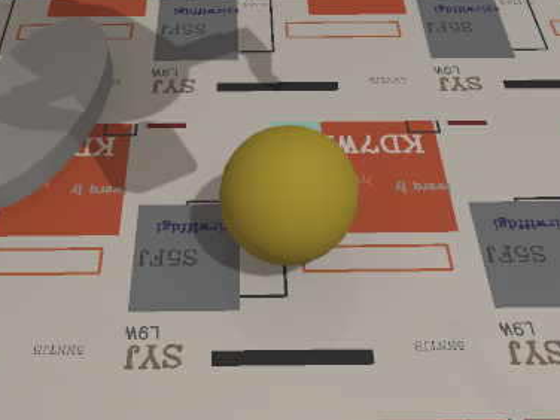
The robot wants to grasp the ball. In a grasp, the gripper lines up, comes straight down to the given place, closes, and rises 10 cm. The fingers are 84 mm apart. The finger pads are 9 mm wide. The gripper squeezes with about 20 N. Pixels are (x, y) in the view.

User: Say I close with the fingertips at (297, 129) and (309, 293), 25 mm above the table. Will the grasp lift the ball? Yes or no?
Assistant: Yes
